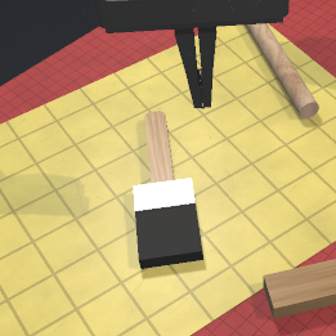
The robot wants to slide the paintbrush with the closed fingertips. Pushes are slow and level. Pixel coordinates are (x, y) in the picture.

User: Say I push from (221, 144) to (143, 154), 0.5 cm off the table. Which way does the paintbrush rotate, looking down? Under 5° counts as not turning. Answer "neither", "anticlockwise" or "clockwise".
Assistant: anticlockwise
